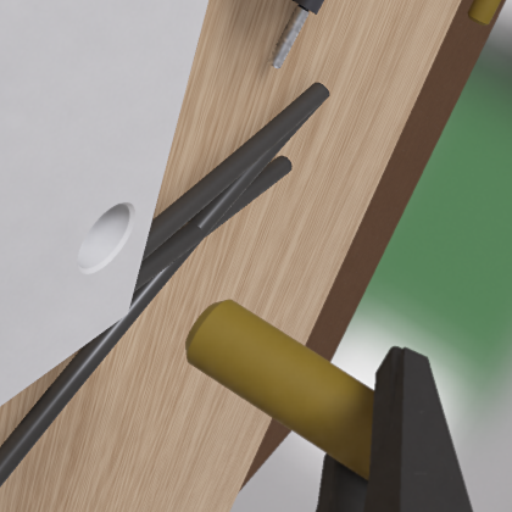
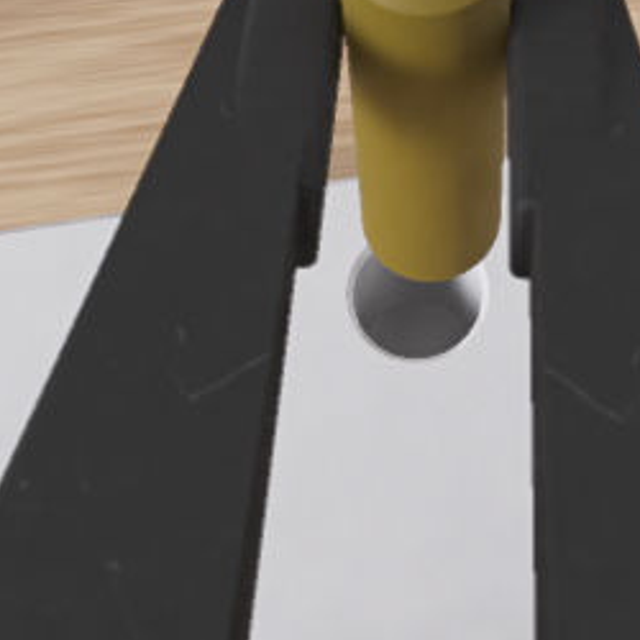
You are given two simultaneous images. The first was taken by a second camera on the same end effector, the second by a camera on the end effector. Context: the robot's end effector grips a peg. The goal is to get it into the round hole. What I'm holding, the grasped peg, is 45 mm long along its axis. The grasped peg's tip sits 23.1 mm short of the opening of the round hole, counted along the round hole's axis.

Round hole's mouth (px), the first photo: (107, 238)
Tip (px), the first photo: (202, 326)
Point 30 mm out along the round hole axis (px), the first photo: (252, 332)
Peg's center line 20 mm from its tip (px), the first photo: (305, 392)
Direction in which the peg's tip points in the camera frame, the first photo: [-0.85, -0.51, 0.15]
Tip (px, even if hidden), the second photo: (431, 222)
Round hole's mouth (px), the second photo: (417, 291)
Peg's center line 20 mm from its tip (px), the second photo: (428, 108)
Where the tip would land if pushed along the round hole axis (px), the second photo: (431, 332)
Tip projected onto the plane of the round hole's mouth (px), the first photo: (89, 252)

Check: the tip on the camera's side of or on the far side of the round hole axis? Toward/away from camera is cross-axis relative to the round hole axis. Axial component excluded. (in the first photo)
Camera's side

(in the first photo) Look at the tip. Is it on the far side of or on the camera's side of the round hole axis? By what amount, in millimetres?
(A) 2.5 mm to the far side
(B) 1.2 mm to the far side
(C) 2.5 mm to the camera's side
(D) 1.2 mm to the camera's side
C

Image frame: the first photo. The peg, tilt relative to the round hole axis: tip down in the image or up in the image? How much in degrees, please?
0 degrees
